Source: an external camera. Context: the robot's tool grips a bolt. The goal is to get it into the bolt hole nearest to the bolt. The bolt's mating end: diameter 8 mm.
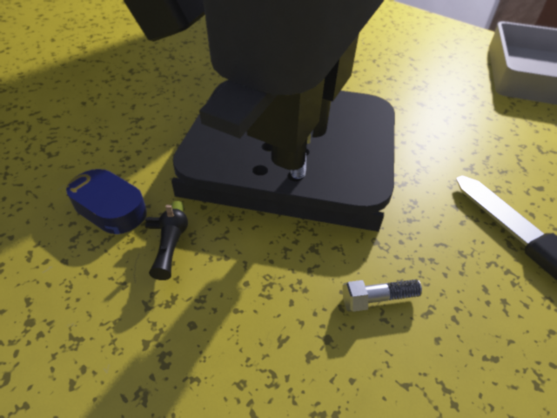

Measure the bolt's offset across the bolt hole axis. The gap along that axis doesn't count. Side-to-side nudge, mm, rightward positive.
-1.3 mm
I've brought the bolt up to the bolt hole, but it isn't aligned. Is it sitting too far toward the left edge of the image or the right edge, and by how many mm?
The right edge, 1.3 mm
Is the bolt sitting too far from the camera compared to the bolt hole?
Yes
